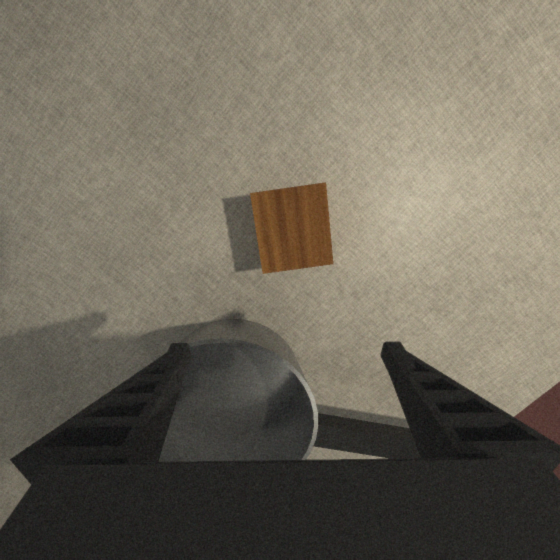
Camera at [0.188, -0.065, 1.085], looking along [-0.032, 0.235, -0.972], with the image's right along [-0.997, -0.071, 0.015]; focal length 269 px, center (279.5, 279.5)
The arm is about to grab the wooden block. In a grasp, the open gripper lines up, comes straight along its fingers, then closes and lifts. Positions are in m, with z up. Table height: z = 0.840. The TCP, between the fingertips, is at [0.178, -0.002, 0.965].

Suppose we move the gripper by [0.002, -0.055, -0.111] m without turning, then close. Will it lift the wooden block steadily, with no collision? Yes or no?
Yes

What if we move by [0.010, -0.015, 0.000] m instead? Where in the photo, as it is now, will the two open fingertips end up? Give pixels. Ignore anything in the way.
[168, 321] and [365, 319]

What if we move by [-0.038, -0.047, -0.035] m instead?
[275, 250] and [435, 249]
